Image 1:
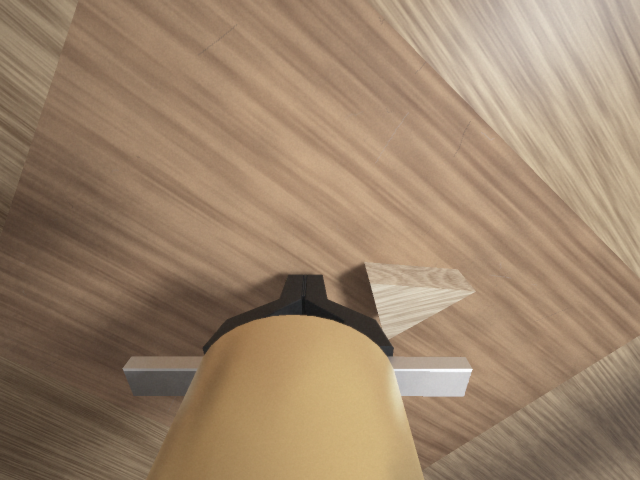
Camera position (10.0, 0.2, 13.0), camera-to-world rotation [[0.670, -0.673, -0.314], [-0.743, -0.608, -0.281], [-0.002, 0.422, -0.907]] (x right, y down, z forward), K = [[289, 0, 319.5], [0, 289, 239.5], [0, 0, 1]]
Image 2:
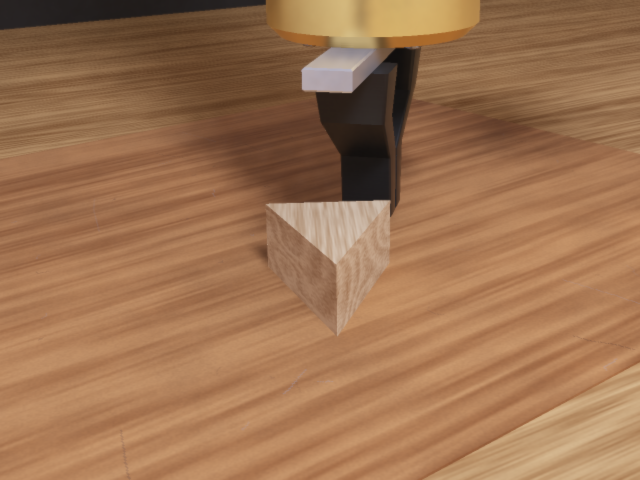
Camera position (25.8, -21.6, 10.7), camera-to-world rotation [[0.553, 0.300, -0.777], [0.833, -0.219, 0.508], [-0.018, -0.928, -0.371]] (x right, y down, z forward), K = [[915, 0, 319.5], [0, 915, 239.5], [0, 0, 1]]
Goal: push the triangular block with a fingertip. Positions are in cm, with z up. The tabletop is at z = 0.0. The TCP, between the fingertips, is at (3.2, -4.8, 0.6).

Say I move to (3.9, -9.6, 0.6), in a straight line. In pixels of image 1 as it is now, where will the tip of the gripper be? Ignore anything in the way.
(379, 329)

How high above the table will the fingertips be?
0.6 cm

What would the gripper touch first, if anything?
The triangular block
